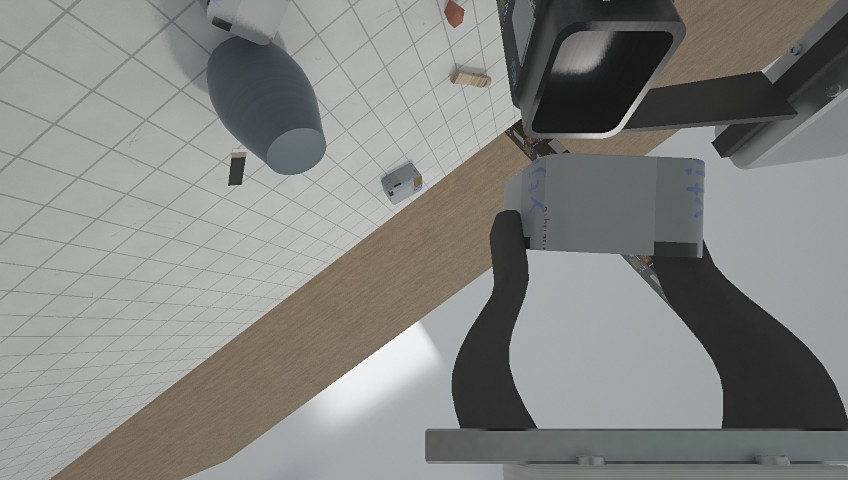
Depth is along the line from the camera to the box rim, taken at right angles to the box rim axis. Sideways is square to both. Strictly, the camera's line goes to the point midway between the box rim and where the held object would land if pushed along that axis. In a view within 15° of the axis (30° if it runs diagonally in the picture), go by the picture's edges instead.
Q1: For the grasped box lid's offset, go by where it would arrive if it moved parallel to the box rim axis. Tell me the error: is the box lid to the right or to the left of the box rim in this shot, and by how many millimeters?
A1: To the left, 9 millimeters
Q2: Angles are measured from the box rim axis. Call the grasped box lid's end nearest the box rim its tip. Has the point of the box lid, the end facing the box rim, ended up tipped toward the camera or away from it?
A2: Toward the camera
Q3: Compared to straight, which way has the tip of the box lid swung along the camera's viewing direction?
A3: Toward the camera
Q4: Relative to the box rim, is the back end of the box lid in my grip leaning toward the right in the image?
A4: No
